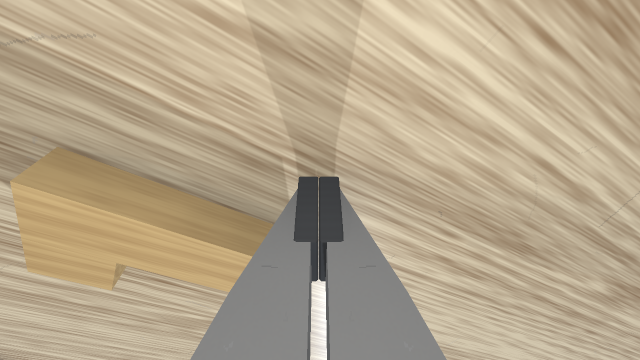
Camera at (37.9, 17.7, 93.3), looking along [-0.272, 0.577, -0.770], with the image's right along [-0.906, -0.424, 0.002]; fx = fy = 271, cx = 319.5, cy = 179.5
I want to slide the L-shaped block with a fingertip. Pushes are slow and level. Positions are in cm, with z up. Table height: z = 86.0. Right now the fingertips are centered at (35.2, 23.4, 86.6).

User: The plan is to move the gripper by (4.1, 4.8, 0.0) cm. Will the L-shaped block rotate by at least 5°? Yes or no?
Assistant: Yes

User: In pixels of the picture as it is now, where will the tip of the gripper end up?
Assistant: (174, 246)

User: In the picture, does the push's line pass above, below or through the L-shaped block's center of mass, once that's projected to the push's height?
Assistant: Below it
